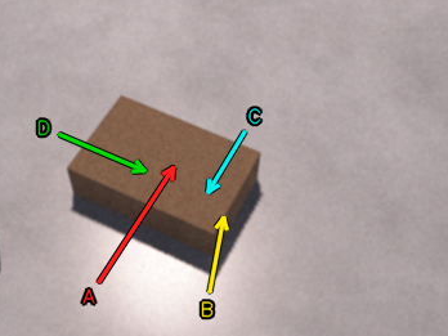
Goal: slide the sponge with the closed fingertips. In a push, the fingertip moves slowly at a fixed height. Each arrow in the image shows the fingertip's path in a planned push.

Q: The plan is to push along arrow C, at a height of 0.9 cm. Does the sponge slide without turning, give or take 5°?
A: No

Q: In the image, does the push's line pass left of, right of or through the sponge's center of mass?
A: Right of it

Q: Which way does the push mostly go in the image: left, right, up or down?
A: down

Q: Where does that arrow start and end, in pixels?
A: From (244, 132) to (208, 191)
